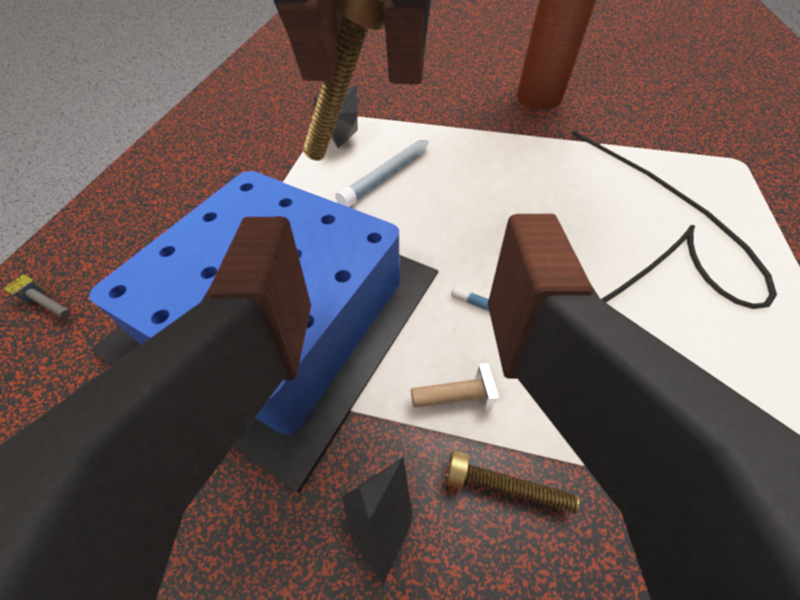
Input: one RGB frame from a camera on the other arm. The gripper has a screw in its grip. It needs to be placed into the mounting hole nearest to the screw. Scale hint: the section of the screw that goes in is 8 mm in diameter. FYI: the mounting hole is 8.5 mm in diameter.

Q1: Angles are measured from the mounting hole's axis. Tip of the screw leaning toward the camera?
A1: No
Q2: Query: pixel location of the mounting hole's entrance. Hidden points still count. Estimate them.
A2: (342, 276)
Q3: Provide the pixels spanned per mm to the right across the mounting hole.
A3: 2.0
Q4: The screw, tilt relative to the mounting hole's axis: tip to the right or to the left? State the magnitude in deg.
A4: 23 degrees left
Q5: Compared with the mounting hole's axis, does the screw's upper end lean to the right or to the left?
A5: right
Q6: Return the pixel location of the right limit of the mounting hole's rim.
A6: (350, 274)
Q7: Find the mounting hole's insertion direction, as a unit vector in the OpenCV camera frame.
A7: [0.02, 0.59, 0.81]
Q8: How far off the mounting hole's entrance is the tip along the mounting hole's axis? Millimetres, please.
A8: 68.7 mm
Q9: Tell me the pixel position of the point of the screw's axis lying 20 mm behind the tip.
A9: (328, 106)
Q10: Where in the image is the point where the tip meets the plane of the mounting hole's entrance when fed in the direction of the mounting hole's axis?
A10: (338, 274)
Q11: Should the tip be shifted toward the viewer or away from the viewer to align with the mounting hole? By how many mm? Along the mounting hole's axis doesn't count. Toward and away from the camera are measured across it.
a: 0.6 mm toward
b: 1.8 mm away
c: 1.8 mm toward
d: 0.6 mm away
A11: c
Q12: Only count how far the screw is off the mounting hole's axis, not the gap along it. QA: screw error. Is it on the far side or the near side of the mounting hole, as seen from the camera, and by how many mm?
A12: Far side, 1.8 mm
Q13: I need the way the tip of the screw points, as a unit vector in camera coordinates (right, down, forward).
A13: [-0.41, 0.48, 0.78]
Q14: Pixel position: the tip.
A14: (313, 153)
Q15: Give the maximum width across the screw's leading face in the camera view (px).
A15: 22
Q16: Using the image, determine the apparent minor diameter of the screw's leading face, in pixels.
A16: 14
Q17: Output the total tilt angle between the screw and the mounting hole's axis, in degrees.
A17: 26
